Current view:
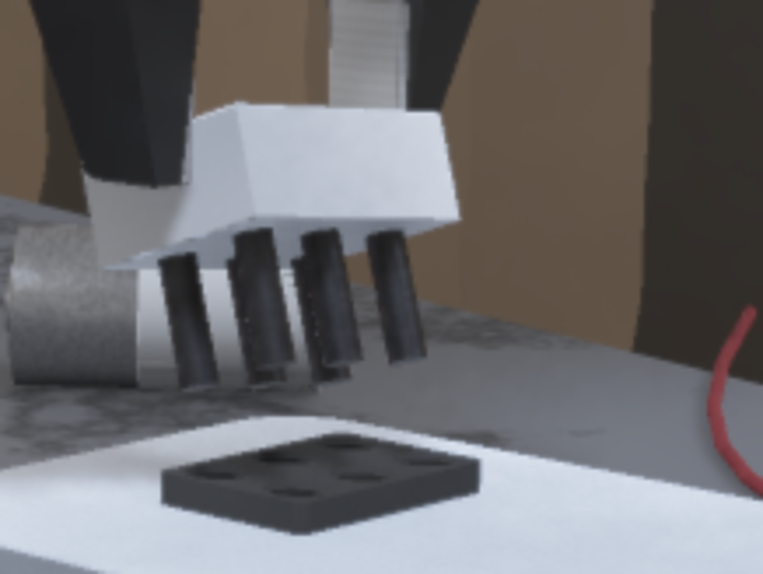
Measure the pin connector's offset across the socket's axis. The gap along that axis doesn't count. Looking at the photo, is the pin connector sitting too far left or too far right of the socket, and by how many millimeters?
Too far left, 2.3 mm
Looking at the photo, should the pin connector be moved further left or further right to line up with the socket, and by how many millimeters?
Further right, 2.3 mm
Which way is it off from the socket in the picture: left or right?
Left
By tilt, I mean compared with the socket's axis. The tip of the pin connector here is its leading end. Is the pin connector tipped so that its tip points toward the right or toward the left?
Its tip points toward the right.
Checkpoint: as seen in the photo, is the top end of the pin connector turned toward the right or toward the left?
left
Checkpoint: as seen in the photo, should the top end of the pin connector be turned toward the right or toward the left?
right
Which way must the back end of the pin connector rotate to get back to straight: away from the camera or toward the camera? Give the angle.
Toward the camera, 18.2°
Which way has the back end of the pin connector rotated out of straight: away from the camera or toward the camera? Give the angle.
Away from the camera, 18.2°
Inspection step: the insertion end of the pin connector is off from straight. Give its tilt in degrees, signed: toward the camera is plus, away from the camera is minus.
18.2°
